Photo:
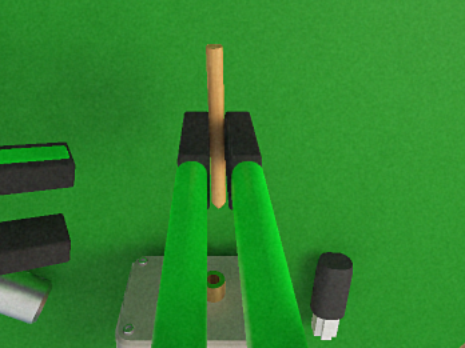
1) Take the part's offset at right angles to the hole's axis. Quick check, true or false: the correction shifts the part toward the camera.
False
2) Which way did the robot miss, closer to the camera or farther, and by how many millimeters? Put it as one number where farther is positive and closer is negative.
-10.7 mm
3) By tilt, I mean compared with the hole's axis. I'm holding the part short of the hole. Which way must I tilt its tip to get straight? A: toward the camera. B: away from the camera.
A
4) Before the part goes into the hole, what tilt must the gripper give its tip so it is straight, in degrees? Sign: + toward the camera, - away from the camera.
+6°
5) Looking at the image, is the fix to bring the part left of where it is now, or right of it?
The fix is to bring it left.
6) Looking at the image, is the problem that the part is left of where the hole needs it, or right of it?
It's right of it.
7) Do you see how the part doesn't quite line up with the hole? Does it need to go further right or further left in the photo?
It needs to go further left.
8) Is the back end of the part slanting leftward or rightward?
It slants leftward.
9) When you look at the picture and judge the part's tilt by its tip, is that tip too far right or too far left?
The tip is too far right.
